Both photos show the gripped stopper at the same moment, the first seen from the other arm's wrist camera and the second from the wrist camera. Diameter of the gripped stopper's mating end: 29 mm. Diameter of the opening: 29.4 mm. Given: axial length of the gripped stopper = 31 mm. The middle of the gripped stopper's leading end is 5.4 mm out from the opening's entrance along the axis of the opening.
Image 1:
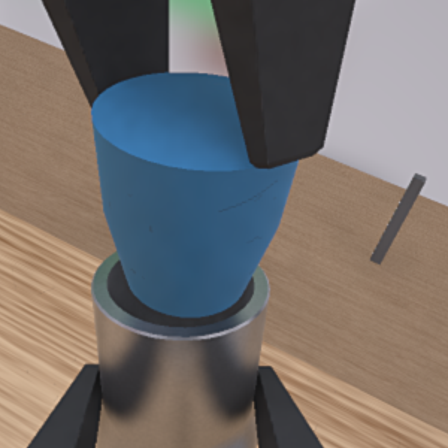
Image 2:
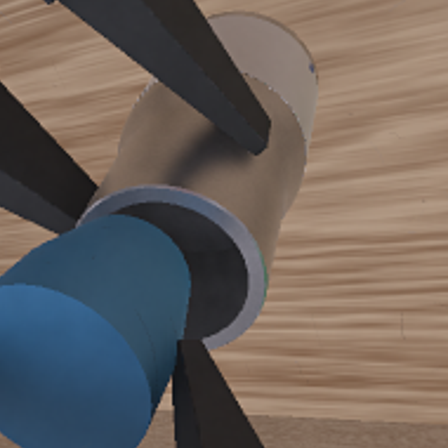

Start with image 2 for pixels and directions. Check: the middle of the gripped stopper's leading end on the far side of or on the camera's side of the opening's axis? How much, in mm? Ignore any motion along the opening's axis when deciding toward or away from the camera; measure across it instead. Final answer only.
1 mm to the camera's side
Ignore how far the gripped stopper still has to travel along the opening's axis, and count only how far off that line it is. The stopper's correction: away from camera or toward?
Away from the camera.
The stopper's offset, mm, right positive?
-6 mm
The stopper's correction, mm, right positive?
6 mm
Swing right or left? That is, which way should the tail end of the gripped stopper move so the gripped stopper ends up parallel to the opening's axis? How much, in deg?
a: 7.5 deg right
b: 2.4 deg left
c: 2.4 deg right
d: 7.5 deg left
a
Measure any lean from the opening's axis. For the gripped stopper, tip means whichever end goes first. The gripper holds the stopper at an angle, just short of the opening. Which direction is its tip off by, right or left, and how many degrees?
Right, 7.5 degrees
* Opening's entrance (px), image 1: (181, 280)
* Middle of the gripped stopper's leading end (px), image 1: (186, 274)
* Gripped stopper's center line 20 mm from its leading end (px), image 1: (194, 179)
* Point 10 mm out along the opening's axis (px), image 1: (182, 236)
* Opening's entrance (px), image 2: (164, 275)
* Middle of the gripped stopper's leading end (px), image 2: (128, 273)
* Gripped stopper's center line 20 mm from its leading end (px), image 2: (79, 338)
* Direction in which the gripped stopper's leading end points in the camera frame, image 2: [0.40, -0.45, 0.80]
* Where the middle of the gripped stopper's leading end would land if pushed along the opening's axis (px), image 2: (136, 256)
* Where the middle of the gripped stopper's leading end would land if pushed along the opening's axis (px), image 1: (185, 297)
